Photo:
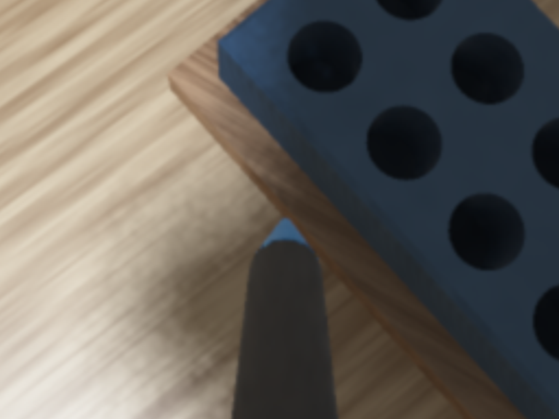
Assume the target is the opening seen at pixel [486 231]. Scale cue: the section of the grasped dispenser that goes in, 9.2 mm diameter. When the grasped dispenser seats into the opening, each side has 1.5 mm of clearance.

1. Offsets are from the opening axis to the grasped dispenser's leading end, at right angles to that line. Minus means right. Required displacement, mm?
-31 mm

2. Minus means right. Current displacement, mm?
31 mm

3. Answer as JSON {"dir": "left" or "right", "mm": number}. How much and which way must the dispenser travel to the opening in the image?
{"dir": "right", "mm": 31}

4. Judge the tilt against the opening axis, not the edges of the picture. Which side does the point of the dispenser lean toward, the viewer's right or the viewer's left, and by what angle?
The viewer's right, 3°

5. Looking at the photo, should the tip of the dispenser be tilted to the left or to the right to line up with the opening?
To the left.

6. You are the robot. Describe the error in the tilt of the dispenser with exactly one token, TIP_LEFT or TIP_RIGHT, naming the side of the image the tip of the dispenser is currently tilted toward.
TIP_RIGHT

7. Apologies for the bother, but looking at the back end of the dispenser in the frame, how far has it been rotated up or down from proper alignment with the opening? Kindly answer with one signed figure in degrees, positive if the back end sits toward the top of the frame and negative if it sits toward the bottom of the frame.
-24°

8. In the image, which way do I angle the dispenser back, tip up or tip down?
Tip down
